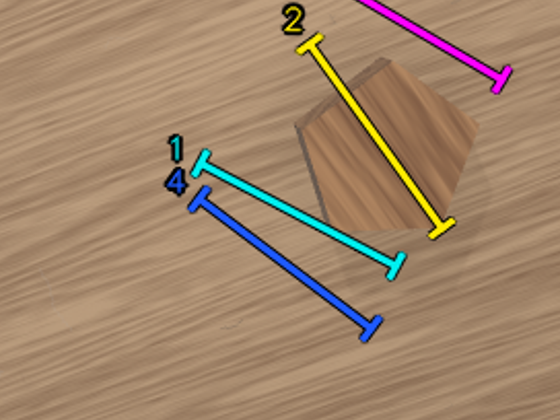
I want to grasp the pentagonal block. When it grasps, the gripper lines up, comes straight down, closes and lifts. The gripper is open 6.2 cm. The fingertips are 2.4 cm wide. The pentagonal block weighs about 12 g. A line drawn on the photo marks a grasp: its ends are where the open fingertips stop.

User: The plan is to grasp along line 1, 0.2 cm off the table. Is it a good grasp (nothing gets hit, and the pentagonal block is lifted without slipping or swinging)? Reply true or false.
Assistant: false
